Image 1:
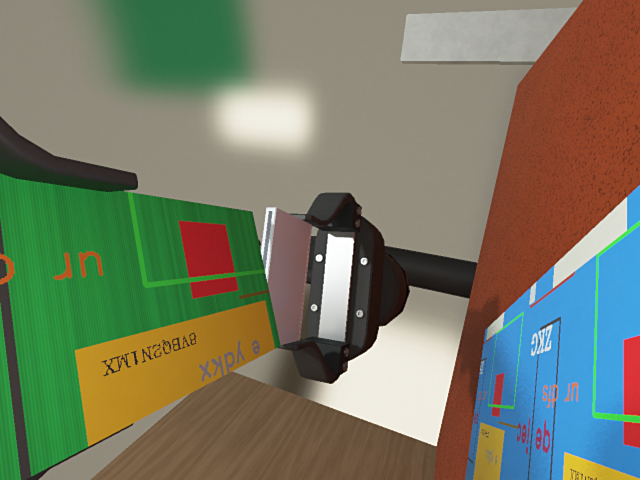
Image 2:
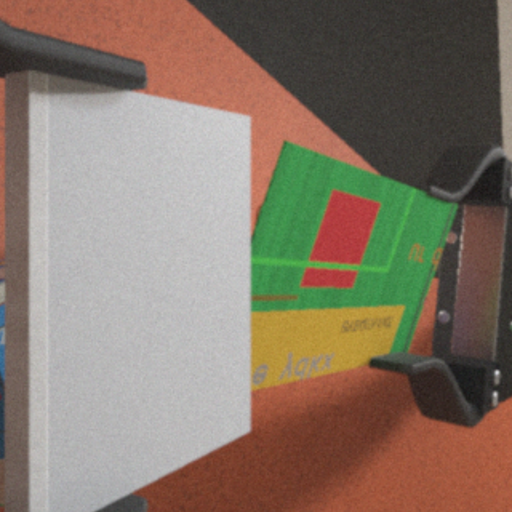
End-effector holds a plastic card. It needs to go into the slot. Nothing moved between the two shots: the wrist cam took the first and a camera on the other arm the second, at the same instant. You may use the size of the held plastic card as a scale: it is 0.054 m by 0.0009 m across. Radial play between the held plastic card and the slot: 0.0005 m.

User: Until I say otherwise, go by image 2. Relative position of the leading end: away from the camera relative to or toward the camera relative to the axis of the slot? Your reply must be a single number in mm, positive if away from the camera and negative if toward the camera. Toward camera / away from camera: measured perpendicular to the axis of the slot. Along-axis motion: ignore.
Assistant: 3.6
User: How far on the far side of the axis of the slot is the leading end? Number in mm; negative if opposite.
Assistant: 3.6
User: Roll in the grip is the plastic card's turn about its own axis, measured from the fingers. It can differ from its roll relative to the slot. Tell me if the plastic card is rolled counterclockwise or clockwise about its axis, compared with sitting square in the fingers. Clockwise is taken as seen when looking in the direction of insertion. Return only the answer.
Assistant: Counterclockwise
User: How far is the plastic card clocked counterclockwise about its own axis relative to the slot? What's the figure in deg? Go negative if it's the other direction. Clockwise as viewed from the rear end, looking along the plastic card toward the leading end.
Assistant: 17
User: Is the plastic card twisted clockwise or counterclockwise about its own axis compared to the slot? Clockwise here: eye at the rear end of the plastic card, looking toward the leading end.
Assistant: Counterclockwise
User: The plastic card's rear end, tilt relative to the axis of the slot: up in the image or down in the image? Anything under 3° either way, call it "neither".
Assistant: Down
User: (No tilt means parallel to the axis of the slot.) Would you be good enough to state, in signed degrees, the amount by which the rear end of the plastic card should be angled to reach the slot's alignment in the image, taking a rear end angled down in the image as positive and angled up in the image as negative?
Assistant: -8°
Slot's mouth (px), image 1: (262, 276)
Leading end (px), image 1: (265, 277)
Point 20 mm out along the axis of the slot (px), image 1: (232, 273)
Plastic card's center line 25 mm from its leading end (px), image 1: (223, 283)
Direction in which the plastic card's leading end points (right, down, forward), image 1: [0.41, 0.02, 0.91]
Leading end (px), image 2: (240, 270)
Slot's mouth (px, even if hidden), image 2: (241, 273)
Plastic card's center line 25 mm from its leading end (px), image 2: (319, 274)
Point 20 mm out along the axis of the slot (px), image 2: (308, 263)
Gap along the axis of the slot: 3.6 mm
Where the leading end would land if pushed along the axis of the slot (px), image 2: (226, 272)
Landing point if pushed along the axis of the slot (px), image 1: (270, 277)
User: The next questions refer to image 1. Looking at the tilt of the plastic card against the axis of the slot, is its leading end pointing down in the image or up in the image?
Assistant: Up
